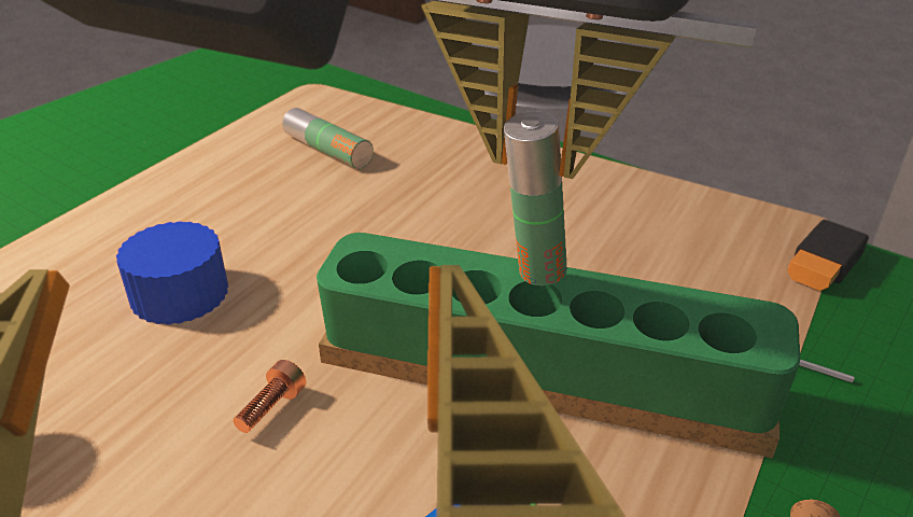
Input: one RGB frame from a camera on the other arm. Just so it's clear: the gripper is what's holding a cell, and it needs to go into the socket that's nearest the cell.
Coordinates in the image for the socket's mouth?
(535, 298)

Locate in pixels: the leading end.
(543, 270)

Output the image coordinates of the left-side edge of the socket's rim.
(508, 296)

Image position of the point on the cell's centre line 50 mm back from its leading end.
(534, 162)

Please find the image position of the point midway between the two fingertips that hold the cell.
(534, 168)

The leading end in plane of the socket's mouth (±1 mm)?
no

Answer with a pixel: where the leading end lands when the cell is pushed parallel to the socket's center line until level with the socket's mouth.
(542, 284)

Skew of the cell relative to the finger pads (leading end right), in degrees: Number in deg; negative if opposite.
6

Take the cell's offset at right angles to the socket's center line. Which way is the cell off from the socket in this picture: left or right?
right

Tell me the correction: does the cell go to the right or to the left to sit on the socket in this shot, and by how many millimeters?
To the left, 2 millimeters

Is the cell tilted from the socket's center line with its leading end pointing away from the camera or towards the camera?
away

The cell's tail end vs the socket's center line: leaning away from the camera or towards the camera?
towards

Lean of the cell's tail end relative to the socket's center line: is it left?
yes

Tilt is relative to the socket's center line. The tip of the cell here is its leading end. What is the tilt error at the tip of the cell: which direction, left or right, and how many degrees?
Right, 6°

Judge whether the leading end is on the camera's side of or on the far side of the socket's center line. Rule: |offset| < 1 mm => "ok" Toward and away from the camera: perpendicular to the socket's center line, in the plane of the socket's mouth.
far side

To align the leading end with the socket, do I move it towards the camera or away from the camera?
towards
